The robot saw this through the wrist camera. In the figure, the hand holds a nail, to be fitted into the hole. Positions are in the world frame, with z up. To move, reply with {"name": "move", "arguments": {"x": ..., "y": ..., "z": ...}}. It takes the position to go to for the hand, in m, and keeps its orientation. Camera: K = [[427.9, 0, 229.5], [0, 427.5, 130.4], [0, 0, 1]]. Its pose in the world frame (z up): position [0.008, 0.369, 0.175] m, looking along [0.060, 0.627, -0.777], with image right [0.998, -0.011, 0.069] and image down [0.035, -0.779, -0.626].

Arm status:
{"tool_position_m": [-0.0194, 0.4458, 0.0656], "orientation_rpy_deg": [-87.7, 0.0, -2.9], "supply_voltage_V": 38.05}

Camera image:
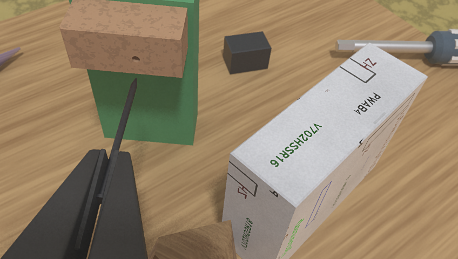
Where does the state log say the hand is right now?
[-0.0194, 0.4458, 0.0656]
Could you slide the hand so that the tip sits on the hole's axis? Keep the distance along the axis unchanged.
{"name": "move", "arguments": {"x": -0.0205, "y": 0.4459, "z": 0.0684}}
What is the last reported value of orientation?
[-87.7, 0.0, -2.9]
